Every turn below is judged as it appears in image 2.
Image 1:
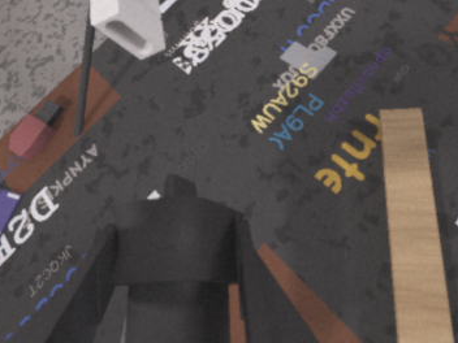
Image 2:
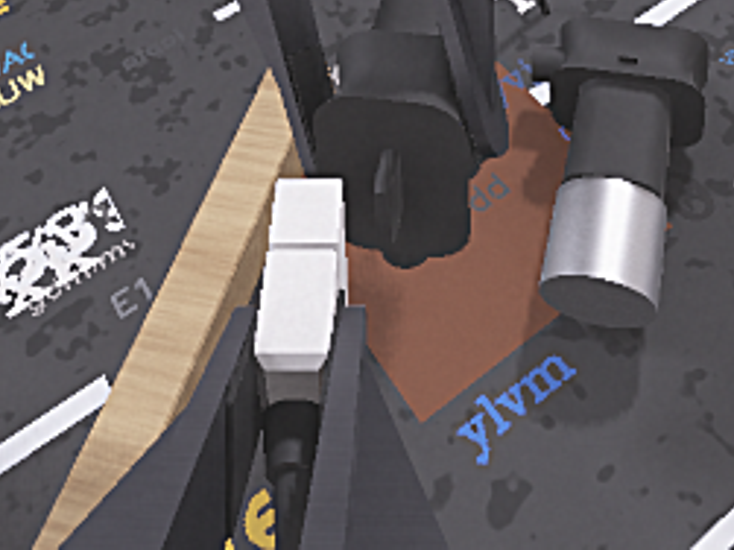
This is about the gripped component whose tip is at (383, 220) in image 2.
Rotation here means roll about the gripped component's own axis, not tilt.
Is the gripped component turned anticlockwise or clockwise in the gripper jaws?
Clockwise
